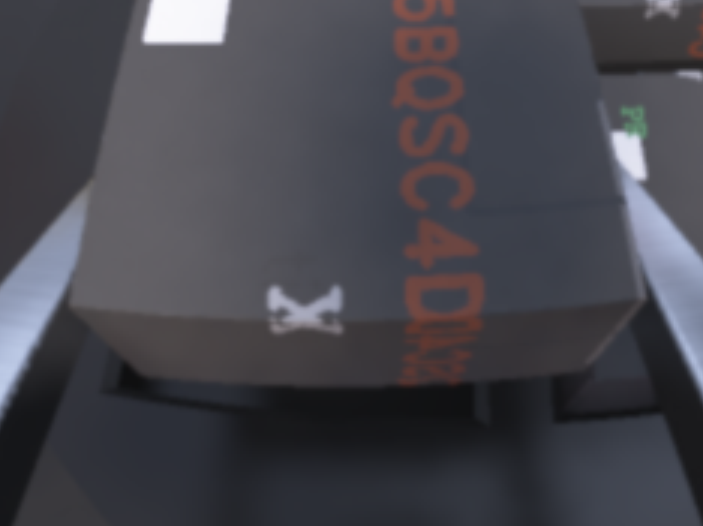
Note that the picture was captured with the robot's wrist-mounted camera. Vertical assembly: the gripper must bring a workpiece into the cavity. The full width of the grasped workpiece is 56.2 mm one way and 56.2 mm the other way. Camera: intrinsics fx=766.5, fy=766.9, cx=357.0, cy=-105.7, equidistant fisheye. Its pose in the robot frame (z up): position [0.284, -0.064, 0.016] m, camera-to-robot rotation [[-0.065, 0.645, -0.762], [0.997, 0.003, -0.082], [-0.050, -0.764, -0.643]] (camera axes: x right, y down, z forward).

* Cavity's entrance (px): (305, 248)
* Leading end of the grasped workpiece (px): (361, 196)
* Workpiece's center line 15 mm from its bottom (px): (357, 143)
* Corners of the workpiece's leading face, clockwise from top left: (193, 45), (528, 38), (583, 370), (143, 376)
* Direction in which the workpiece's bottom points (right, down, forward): [0.03, 0.76, 0.65]
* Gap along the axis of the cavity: 27.8 mm
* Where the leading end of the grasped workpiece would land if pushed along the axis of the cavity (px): (368, 268)
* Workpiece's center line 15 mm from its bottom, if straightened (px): (355, 142)
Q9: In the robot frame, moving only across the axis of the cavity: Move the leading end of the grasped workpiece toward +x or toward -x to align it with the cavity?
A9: -x
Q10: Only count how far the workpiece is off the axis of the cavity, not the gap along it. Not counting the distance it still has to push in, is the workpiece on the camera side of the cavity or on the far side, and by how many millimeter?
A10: On the camera side, 6.0 mm.
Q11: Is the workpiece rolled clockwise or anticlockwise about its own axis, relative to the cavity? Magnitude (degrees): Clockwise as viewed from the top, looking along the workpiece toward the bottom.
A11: Anticlockwise, 4 degrees
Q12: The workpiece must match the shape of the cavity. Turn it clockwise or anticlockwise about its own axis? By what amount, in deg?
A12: Clockwise, 4 degrees
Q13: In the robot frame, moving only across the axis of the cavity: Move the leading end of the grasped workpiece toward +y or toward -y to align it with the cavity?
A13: -y
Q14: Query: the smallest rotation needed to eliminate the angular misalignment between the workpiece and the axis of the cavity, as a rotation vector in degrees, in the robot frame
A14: [1, 0, 0]
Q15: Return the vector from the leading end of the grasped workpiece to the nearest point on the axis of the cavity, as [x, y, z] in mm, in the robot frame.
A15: [-3.3, -11.2, 0.0]
